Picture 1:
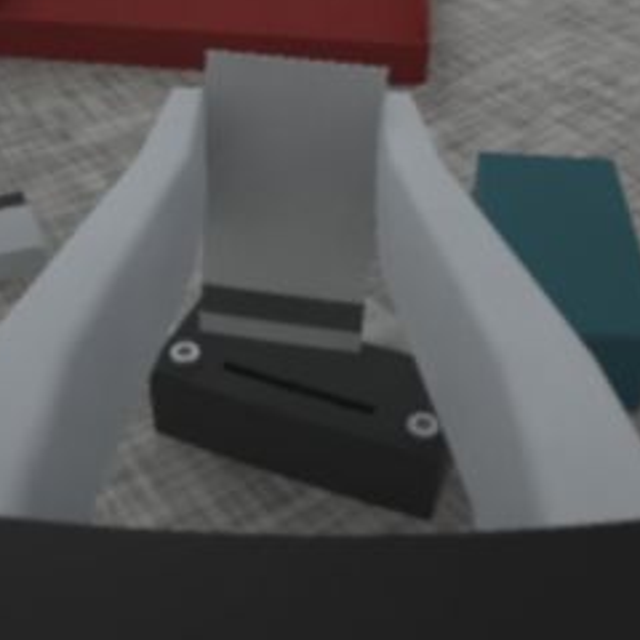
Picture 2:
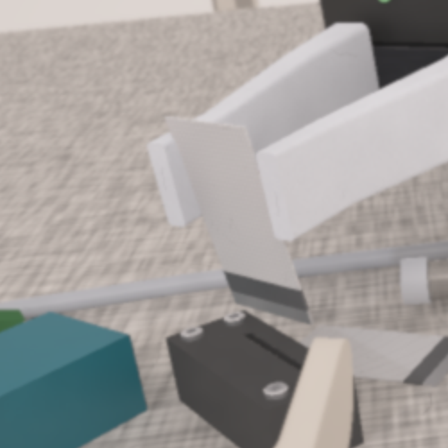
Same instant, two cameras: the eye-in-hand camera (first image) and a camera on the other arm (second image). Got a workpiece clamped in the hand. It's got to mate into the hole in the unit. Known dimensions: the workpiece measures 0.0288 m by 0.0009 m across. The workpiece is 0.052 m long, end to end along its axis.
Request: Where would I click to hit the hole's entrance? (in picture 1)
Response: [297, 388]

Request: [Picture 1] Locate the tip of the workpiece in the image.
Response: [279, 340]

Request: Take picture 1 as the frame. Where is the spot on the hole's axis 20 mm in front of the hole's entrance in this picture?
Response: [299, 309]

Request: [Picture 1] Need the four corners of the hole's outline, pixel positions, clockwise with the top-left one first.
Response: [226, 361], [376, 406], [372, 414], [221, 368]

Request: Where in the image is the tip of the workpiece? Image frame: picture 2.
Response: [273, 313]

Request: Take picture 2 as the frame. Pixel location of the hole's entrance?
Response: [273, 349]

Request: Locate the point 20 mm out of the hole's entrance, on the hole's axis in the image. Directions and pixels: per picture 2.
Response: [260, 278]

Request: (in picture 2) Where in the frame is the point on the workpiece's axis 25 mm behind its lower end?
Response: [242, 226]

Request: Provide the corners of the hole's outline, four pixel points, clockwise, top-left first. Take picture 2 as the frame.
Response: [243, 334], [250, 331], [305, 366], [298, 369]

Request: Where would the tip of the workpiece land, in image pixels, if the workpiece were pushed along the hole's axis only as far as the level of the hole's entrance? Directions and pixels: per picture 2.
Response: [281, 353]

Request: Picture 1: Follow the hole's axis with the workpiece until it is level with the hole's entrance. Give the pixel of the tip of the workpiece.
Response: [279, 383]

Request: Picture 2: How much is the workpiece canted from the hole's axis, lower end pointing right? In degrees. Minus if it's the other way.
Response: 9

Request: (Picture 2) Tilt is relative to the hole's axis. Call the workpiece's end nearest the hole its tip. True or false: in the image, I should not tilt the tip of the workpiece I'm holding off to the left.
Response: False

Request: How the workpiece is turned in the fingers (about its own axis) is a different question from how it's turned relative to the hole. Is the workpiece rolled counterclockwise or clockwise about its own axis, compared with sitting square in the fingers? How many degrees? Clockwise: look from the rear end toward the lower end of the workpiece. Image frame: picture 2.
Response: 9 degrees clockwise

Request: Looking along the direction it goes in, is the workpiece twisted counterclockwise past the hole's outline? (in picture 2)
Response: Yes.

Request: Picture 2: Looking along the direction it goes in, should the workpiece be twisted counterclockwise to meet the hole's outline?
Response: No.

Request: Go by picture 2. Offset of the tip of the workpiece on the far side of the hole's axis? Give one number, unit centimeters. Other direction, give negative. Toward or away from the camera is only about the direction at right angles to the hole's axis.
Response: -0.31

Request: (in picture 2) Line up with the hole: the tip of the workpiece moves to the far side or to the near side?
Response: far side

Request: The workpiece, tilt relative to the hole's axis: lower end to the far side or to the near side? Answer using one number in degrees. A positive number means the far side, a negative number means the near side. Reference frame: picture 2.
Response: 6

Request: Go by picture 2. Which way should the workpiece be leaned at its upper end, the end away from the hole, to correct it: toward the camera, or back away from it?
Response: Back away from it

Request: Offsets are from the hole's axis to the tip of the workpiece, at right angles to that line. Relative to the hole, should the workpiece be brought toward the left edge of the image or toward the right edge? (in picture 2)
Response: It should be brought toward the left edge.

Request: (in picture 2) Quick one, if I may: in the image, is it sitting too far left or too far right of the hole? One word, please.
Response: right
